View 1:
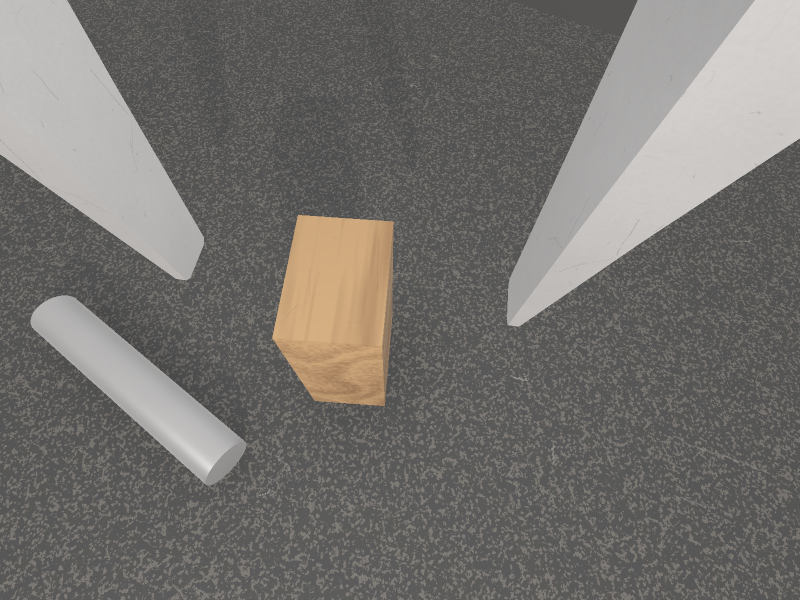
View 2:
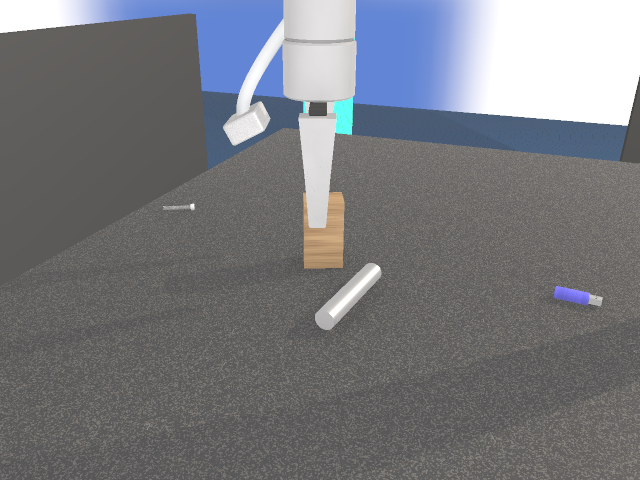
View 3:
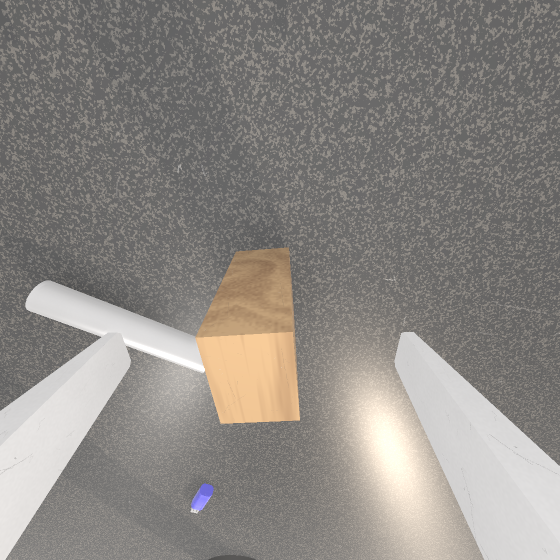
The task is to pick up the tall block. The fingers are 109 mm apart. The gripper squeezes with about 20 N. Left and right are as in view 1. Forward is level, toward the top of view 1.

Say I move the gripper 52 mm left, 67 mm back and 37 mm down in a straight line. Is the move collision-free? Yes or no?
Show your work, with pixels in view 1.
Path of the gripper's tip: (350, 281) to (202, 496)
Height above the table: 68 mm to 31 mm
Nothing is in the way.
Answer: Yes
